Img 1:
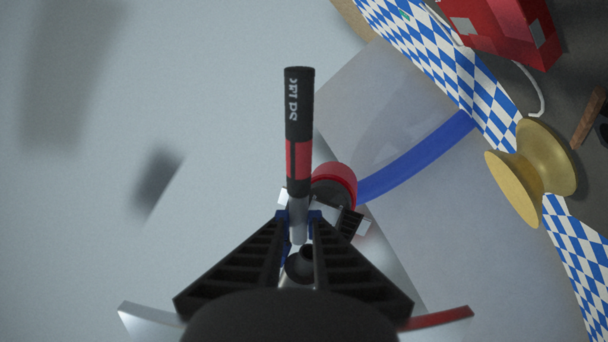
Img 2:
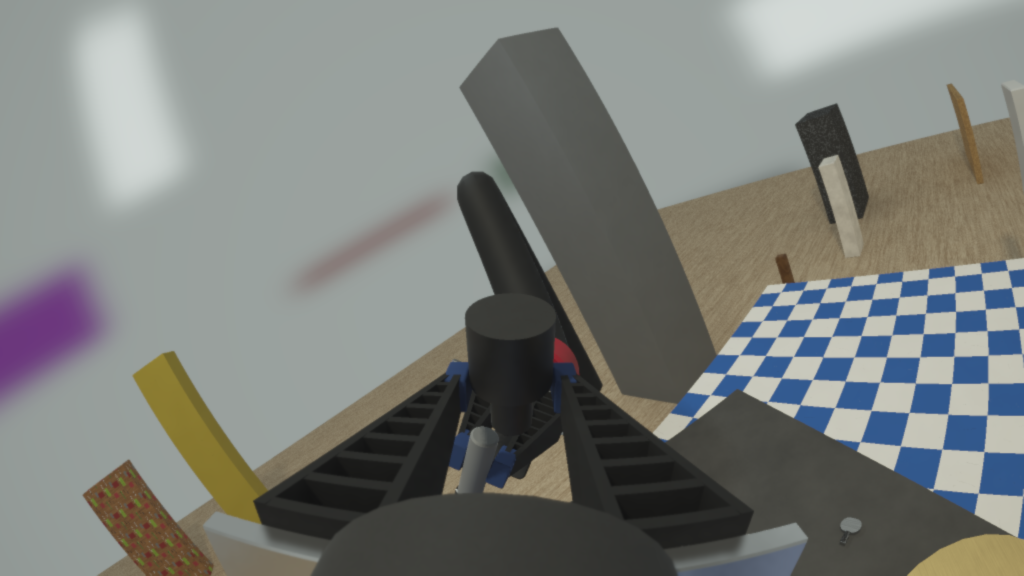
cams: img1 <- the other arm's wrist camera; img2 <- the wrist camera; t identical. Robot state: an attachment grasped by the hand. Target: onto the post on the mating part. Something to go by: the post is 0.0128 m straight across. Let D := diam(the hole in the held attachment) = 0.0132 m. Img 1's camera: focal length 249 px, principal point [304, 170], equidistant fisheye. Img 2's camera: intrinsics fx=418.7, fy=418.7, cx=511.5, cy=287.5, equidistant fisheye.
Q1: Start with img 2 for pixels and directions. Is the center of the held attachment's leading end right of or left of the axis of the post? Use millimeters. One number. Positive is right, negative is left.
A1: 9.3
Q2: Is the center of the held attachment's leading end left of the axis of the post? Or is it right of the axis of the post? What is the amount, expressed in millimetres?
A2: right, 9.3 mm
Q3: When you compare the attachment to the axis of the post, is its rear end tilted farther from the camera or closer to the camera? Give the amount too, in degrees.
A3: closer, 3.2 degrees
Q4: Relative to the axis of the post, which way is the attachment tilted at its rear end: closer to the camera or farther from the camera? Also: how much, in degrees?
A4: closer, 3.2 degrees
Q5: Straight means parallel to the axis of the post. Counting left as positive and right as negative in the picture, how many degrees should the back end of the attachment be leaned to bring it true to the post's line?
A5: -12.5°
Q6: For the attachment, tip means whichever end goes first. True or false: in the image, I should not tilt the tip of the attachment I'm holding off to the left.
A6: False
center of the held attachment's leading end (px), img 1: [310, 252]
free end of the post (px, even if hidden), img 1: [298, 239]
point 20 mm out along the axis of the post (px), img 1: [298, 256]
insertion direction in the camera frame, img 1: [0.01, -0.84, -0.54]
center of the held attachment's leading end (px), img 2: [511, 421]
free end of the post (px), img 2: [485, 435]
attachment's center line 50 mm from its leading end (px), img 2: [510, 322]
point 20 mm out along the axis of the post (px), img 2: [493, 403]
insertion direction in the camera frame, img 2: [-0.22, 0.88, 0.43]
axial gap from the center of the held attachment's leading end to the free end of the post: 10.8 mm
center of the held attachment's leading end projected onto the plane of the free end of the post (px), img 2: [506, 438]
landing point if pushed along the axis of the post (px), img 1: [310, 243]
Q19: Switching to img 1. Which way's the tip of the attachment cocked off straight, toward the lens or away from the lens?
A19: Toward
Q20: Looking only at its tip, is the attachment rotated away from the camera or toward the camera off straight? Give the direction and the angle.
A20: Toward the camera, 4.8°
